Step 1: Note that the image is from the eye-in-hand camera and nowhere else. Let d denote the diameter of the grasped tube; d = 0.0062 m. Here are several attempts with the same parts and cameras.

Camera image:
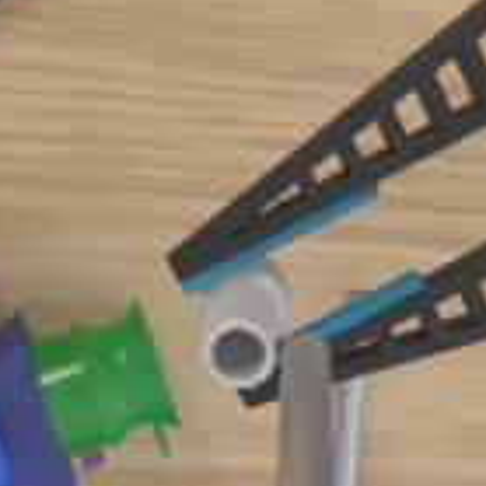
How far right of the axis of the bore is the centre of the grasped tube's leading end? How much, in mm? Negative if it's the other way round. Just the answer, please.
9
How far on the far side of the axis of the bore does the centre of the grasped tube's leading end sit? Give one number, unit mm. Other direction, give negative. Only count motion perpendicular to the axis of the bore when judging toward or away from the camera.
-1
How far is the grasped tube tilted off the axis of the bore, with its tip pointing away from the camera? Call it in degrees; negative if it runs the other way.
0
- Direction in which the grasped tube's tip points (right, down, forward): [0.00, -0.32, 0.95]
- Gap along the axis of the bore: 0 mm

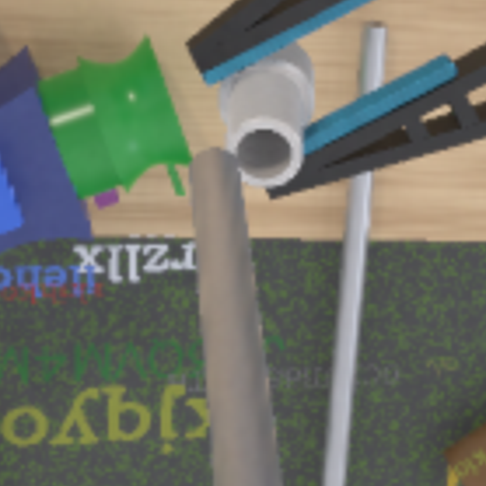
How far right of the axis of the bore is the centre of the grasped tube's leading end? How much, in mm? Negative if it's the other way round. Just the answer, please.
-6
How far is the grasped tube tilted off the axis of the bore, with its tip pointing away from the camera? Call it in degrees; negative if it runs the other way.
-1
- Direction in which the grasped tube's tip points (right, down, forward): [-0.10, -0.53, 0.84]
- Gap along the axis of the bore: 5 mm

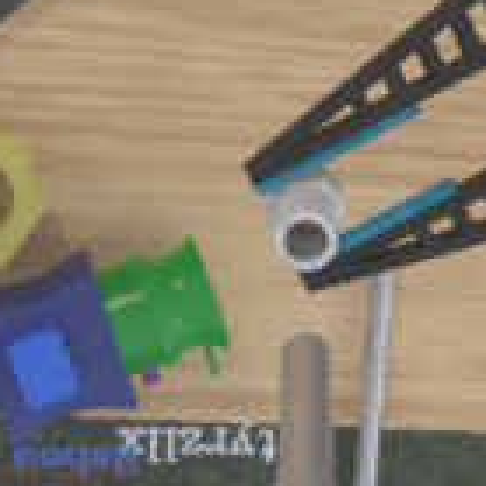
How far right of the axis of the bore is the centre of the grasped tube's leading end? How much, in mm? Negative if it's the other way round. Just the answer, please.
0
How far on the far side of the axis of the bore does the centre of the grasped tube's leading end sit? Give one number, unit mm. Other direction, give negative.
0
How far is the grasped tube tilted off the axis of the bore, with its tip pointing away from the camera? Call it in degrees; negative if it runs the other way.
0
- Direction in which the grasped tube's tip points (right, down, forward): [0.00, -0.32, 0.95]
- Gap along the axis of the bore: 47 mm

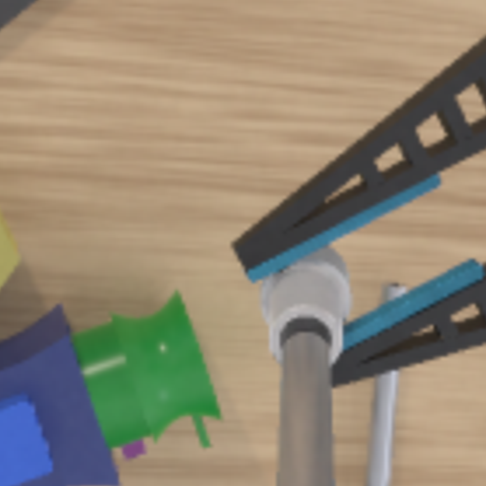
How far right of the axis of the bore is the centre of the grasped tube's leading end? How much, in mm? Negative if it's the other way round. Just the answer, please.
0
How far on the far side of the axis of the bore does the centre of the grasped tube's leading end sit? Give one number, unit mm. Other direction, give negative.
0
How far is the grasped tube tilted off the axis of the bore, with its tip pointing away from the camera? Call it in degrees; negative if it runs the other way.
0
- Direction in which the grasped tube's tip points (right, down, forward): [0.00, -0.32, 0.95]
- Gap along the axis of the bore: 5 mm

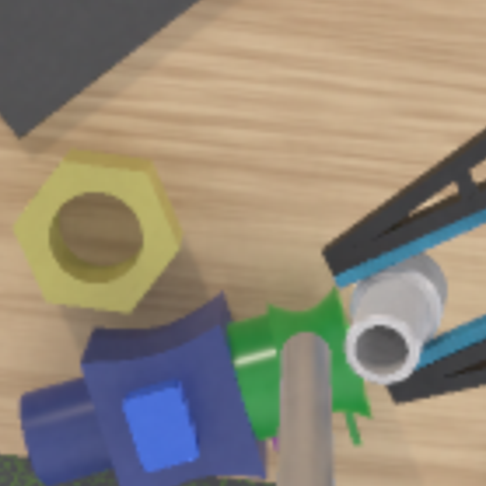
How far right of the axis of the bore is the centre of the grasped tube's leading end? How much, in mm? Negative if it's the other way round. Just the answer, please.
-9
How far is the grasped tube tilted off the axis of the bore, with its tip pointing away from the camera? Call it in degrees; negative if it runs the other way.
4
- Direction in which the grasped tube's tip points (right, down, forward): [0.00, -0.32, 0.95]
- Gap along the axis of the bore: 3 mm
